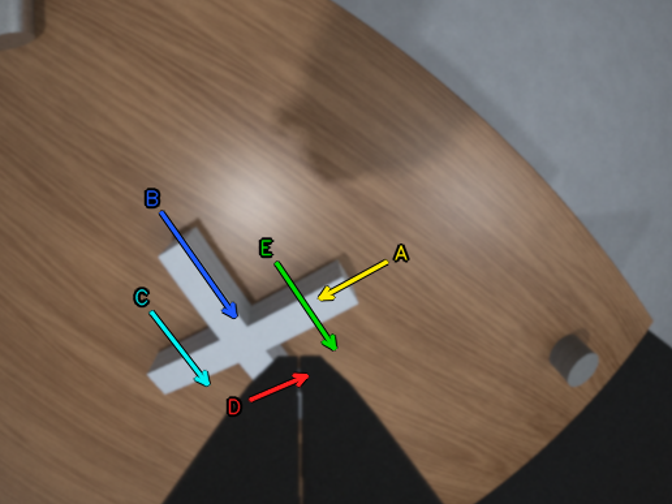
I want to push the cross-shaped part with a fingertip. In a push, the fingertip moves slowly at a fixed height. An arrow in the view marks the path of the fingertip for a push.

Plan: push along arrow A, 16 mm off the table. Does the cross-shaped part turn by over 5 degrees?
No
